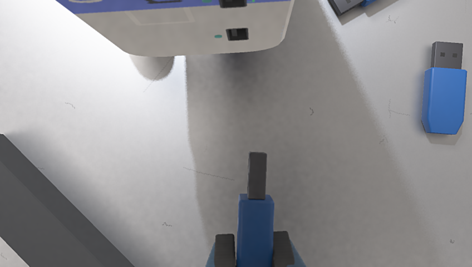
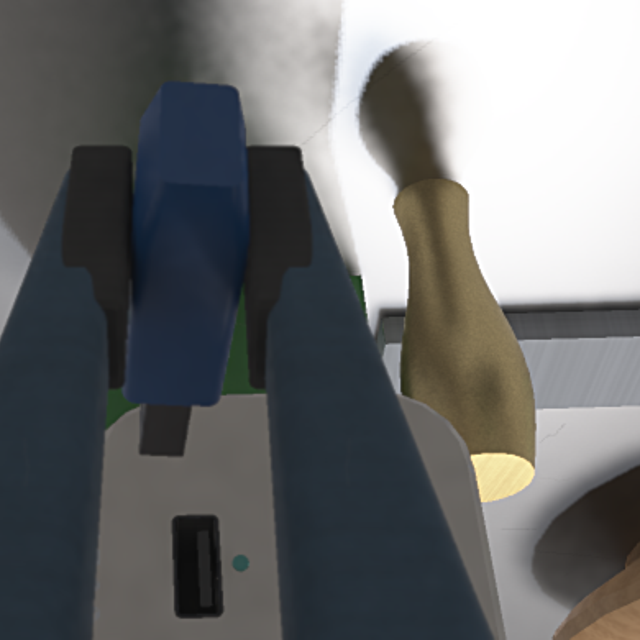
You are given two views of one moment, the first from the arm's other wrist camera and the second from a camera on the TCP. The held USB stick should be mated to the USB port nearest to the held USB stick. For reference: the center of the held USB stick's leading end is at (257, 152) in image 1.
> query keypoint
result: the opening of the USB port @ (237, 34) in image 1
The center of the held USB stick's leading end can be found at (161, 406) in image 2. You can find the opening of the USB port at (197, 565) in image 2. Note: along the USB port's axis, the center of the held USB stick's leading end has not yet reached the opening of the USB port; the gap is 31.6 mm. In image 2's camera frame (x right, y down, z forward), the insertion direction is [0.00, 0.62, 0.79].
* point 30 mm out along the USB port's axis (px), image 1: (243, 147)
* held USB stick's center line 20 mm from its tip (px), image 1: (254, 226)
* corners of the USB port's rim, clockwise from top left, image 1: (227, 29), (246, 28), (246, 39), (229, 40)
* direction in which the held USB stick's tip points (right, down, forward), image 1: [0.04, -1.00, 0.02]
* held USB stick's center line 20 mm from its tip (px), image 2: (178, 287)
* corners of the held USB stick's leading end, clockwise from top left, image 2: (141, 356), (183, 358), (183, 458), (138, 456)
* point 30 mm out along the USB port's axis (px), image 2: (198, 436)
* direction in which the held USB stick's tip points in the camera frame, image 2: [-0.09, 0.63, 0.77]
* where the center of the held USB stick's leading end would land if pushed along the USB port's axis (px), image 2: (165, 545)
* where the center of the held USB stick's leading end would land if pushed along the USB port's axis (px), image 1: (251, 36)
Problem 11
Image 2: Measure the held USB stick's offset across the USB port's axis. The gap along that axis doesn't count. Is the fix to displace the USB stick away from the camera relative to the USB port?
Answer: No
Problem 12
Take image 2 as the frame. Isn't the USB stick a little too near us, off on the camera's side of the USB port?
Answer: No
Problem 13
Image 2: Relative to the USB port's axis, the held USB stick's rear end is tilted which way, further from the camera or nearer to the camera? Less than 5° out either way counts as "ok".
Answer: ok
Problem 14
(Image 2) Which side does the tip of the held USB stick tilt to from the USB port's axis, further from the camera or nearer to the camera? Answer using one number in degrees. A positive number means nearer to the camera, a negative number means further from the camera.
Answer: +1
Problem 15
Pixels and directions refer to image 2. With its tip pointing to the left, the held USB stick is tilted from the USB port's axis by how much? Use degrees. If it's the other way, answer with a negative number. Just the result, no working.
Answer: +5
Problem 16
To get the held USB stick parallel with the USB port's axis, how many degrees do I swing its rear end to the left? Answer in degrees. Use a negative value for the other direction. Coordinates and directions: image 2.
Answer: +5
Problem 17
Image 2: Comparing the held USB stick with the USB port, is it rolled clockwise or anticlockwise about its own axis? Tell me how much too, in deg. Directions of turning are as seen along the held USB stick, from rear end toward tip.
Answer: 2° clockwise
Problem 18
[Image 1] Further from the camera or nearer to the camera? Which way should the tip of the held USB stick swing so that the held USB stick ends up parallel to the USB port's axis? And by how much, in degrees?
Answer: 1° further
